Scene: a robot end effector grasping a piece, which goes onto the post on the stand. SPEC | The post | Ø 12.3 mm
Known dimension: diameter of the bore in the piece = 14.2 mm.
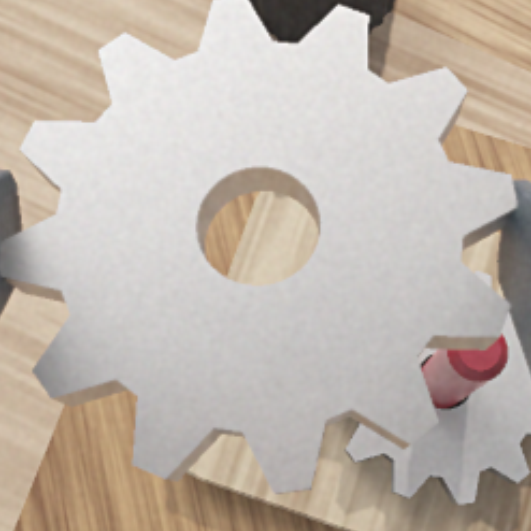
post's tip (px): (479, 349)
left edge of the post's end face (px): (458, 349)
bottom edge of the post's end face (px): (480, 370)
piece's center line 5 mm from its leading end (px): (260, 233)
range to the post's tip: 18.0 cm
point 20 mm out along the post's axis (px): (501, 330)
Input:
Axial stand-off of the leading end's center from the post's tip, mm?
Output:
Hard to tell when looking along the axis: roughly 55 to 74 mm. A side view would settle it.
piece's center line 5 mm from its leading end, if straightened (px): (261, 233)
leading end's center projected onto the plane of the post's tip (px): (277, 344)
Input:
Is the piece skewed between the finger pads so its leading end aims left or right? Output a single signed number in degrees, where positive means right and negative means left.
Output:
2
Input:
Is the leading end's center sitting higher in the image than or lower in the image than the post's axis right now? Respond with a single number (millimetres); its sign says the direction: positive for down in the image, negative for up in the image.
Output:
-1.0
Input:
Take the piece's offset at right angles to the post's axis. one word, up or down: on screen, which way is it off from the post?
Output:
up
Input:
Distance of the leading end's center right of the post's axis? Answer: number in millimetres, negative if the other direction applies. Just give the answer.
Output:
-39.7
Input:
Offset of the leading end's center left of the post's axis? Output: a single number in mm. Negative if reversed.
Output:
39.7
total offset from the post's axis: 39.7 mm
